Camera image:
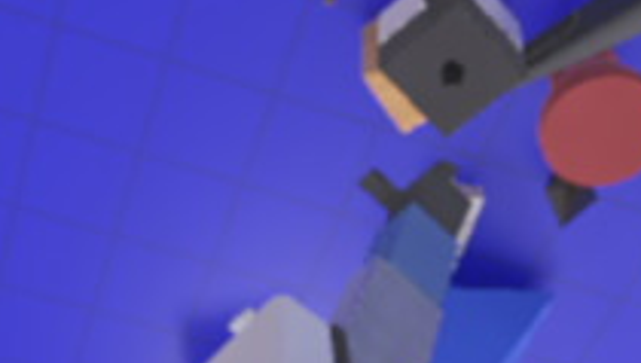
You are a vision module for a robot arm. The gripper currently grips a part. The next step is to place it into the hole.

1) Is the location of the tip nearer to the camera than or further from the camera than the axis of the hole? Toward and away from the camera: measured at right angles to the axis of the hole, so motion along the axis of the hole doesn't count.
further
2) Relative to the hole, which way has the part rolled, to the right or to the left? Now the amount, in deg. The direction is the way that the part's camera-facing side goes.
Unclear from this view: somewhere between 21 degrees left and 9 degrees right. A closer look or another angle would help.
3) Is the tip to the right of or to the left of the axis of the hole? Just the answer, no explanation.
left
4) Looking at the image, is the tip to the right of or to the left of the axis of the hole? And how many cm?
left, 0.18 cm
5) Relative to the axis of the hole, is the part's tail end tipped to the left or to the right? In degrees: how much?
left, 12 degrees
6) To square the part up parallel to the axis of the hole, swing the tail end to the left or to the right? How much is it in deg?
right, 12 degrees
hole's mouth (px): (451, 73)
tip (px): (444, 170)
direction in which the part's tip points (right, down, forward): [0.30, -0.59, 0.75]
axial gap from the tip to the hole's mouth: 3.00 cm
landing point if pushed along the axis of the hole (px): (441, 80)
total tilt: 12 degrees
